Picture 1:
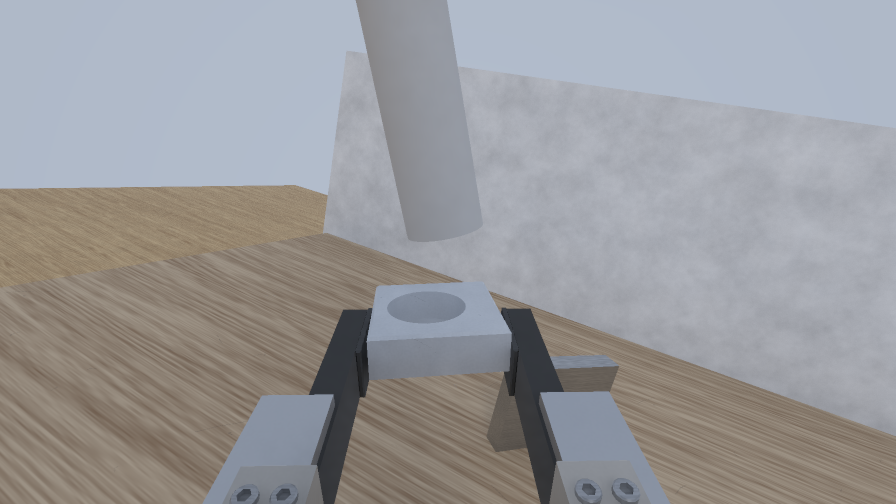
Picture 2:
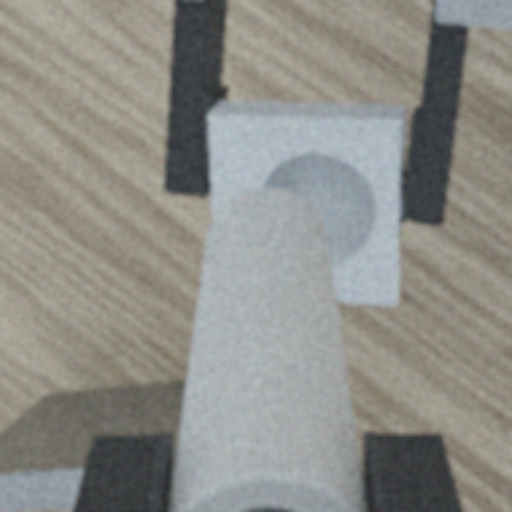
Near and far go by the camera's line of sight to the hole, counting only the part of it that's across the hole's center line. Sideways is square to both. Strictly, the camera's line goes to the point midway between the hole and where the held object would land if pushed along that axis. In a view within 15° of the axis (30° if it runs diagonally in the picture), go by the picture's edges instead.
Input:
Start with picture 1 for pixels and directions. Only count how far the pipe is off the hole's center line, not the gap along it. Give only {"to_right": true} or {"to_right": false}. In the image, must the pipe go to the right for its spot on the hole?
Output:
{"to_right": false}
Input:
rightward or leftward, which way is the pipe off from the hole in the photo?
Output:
rightward
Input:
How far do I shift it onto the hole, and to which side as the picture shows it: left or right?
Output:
7.6 mm to the left
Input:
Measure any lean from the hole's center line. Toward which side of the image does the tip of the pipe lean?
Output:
Right
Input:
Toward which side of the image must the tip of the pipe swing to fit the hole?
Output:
Left
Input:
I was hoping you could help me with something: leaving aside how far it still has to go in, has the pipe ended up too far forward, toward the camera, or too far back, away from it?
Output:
forward
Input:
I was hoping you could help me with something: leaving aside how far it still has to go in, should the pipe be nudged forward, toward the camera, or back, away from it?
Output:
back
